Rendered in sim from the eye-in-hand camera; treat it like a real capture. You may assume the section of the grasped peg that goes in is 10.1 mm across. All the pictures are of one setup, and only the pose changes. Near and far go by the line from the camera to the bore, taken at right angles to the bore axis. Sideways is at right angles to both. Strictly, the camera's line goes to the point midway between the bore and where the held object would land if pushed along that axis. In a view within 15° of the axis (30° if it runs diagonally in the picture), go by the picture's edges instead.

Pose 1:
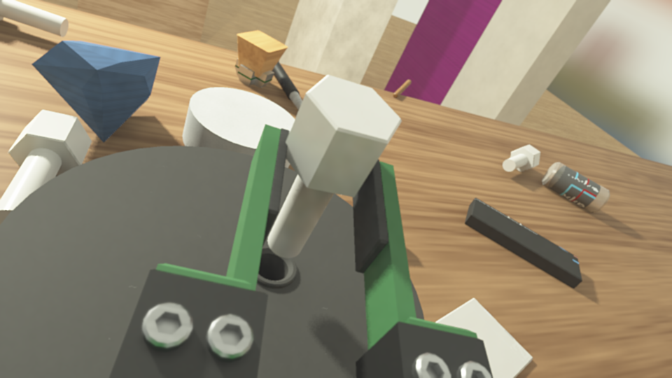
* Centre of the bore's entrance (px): [272, 264]
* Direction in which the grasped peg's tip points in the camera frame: [-0.38, 0.66, 0.65]
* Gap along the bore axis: 11 mm

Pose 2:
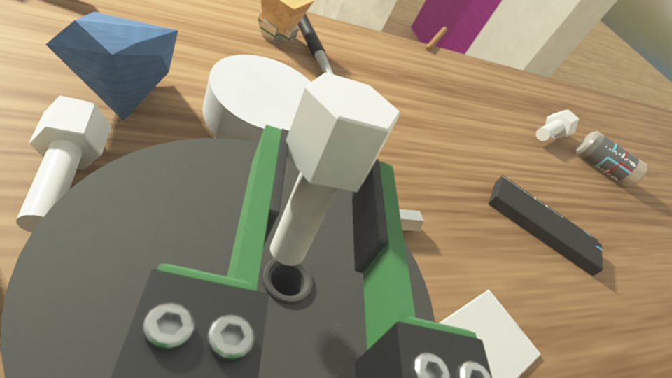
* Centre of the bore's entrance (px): [289, 277]
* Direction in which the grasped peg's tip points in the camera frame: [-0.36, 0.74, 0.58]
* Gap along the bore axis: 14 mm

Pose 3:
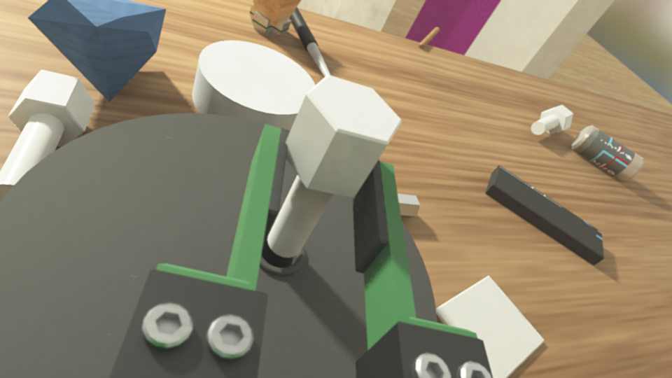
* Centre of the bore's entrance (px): [280, 249]
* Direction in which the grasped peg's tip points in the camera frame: [-0.38, 0.65, 0.65]
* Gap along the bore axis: 4 mm

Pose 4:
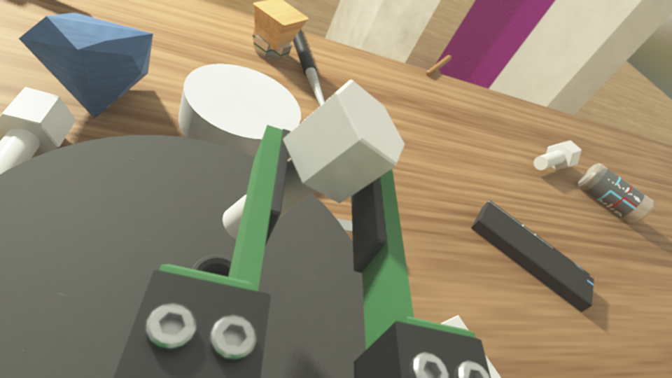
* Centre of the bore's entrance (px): [218, 276]
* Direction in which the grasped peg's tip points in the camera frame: [-0.70, 0.49, 0.52]
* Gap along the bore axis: 19 mm

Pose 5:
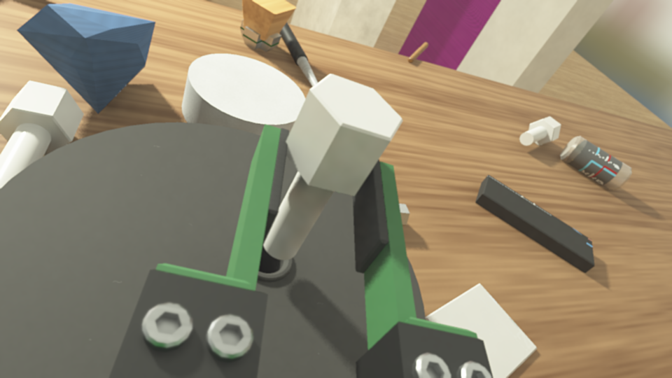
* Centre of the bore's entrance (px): [266, 255]
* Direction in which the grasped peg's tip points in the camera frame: [-0.42, 0.68, 0.60]
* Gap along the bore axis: 6 mm

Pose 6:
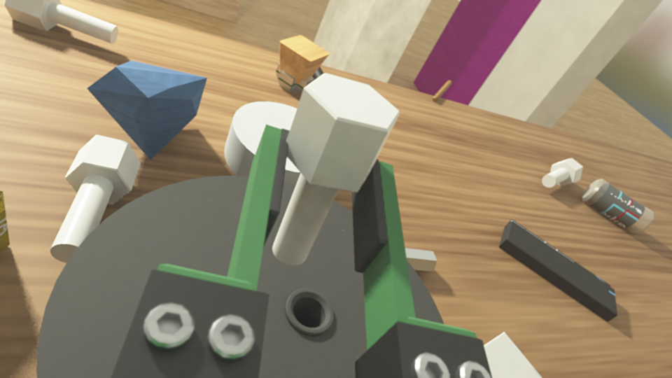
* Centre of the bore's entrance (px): [310, 310]
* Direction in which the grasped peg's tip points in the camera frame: [-0.34, 0.73, 0.59]
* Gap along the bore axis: 20 mm

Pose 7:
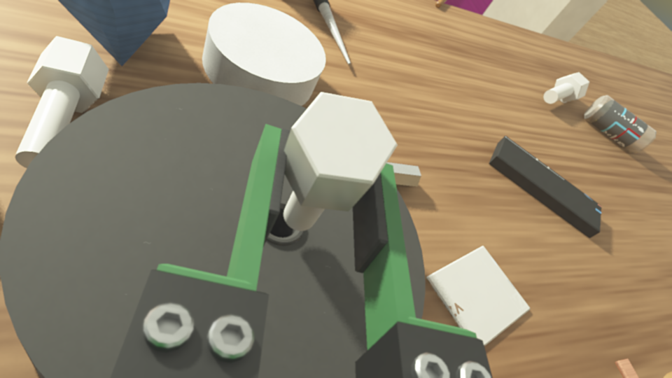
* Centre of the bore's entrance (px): [281, 220]
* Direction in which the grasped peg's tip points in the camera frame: [-0.26, 0.38, 0.89]
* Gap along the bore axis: 6 mm

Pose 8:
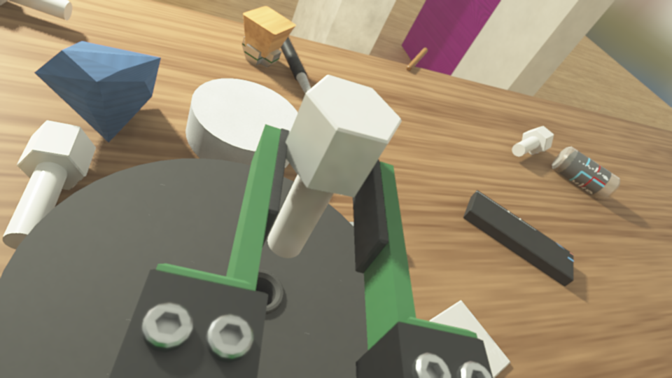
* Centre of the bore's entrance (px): [260, 289]
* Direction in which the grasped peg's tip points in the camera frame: [-0.38, 0.66, 0.65]
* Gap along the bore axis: 26 mm
